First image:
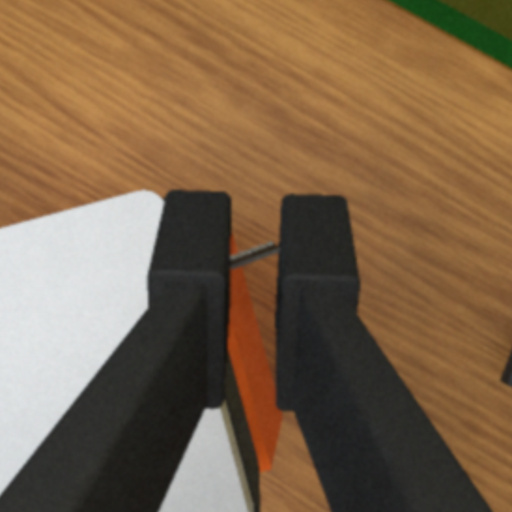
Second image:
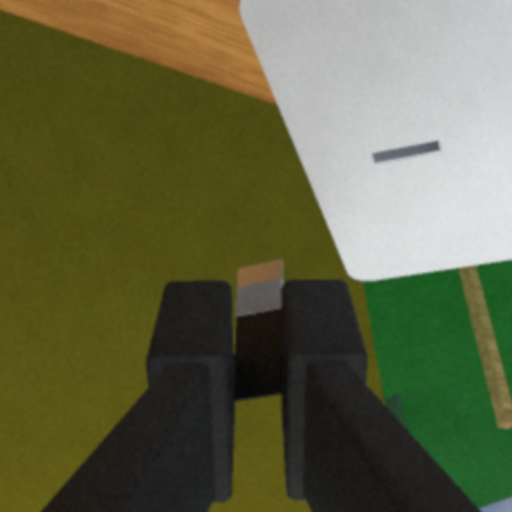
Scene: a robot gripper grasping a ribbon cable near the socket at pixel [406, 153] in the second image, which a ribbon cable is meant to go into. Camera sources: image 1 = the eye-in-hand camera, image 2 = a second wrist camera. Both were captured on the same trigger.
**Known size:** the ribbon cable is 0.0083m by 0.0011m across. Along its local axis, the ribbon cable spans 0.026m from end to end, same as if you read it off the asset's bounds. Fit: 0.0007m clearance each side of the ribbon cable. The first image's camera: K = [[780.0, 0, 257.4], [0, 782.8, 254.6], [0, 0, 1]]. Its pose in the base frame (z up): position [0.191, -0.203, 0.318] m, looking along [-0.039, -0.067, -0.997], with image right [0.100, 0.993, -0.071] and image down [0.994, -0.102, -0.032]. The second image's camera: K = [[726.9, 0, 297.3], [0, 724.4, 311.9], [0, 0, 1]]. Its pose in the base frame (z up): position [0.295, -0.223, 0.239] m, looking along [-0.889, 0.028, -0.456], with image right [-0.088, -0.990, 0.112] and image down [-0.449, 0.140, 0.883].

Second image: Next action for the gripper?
Tilt the ribbon cable's tail end 6° to the far side, pivoting on its tip. Turn it 5° clockwise, as seen from its tail end. Shift the ribbon cable 24.3 mm right and 25.1 mm to the near side. Then slide it straight in.
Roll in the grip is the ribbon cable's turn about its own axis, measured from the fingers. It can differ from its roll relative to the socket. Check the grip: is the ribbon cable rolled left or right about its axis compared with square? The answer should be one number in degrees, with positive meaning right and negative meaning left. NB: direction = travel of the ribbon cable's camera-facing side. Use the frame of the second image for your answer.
-22
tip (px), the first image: (250, 251)
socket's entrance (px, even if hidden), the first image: (133, 394)
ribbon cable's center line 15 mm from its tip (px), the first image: (253, 255)
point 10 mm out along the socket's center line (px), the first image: (124, 402)
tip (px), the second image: (260, 265)
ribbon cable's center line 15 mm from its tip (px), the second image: (258, 338)
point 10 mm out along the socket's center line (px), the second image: (413, 210)
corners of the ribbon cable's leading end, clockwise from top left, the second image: (238, 268), (281, 259), (284, 262), (240, 271)
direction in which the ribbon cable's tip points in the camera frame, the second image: [0.00, -0.85, 0.53]
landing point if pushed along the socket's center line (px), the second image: (260, 251)
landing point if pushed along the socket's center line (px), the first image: (250, 252)
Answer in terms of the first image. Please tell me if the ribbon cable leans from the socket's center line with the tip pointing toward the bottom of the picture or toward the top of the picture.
up
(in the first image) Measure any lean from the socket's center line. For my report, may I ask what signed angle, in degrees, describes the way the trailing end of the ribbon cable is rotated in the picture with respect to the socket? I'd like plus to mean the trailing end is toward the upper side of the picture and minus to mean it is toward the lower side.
-6°
